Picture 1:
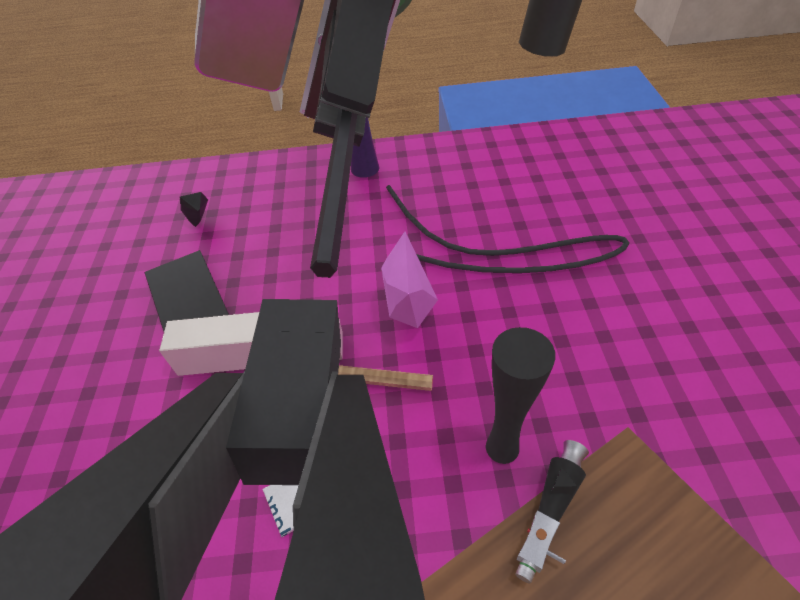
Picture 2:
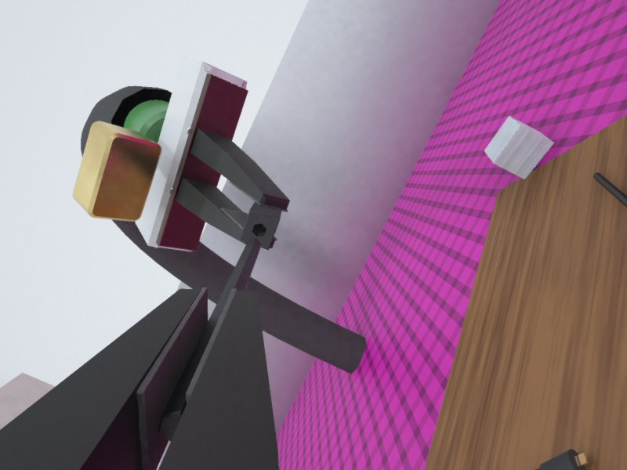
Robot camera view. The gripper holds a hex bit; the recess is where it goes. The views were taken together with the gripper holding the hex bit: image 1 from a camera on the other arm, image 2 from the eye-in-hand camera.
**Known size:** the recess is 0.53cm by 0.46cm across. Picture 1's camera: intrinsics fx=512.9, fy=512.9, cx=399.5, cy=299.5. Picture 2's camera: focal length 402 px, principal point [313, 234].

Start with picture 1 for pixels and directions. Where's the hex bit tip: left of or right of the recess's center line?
right

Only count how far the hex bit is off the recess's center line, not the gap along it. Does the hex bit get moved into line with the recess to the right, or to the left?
left

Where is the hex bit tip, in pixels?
[323, 270]

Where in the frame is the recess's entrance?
[304, 320]

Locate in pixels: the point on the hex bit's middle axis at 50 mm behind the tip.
[344, 131]

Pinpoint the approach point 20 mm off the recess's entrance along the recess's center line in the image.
[316, 242]

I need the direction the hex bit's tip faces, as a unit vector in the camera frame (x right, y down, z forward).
[-0.01, 0.74, -0.68]

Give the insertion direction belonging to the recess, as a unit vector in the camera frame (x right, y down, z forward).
[0.00, 0.73, -0.68]

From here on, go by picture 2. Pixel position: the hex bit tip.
[254, 244]

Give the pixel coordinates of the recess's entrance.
[259, 230]

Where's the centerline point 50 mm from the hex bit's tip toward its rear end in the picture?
[226, 311]

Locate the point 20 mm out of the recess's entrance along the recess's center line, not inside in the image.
[253, 245]

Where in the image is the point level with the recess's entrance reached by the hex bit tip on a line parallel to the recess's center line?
[257, 235]

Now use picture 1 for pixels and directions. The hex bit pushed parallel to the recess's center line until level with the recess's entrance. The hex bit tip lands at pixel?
[316, 321]

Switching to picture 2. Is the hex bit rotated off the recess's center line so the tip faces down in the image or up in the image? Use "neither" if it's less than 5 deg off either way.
neither
